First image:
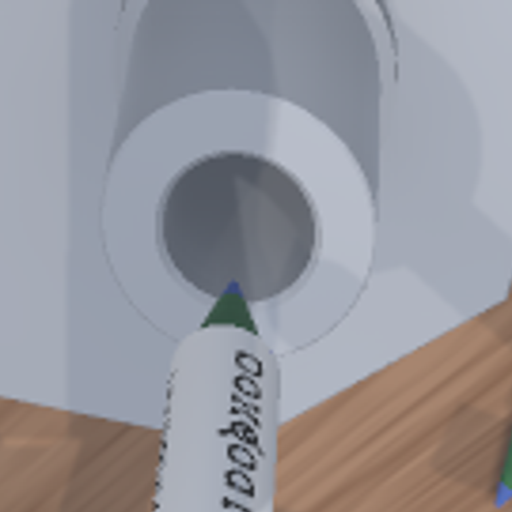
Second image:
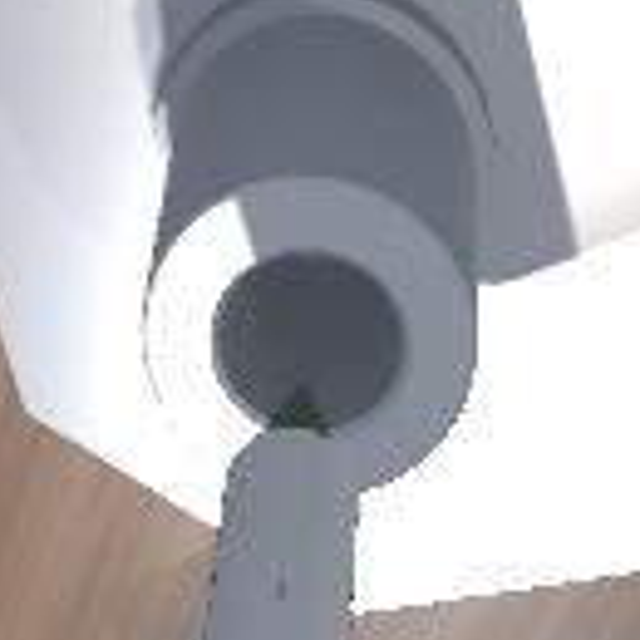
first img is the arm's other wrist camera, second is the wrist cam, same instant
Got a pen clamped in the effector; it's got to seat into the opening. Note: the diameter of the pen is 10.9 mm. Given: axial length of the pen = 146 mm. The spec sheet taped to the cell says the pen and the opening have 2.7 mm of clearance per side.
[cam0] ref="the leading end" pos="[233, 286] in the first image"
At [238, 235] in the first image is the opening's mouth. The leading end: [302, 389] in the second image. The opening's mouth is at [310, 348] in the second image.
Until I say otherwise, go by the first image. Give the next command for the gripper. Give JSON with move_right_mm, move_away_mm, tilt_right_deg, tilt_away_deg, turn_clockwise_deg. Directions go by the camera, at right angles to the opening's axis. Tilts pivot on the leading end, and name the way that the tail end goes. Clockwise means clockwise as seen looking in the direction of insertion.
{"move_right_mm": -0.1, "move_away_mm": -0.8, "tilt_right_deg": -1, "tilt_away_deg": 0, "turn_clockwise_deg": 0}
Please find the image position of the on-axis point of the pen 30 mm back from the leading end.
[217, 459]
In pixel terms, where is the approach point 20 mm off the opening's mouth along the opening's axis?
[227, 340]
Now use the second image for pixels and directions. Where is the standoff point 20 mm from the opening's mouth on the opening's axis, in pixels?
[300, 468]
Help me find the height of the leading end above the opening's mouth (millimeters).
9 mm
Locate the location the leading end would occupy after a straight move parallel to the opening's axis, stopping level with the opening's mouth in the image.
[306, 339]
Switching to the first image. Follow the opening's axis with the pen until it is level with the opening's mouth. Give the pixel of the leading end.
[238, 243]
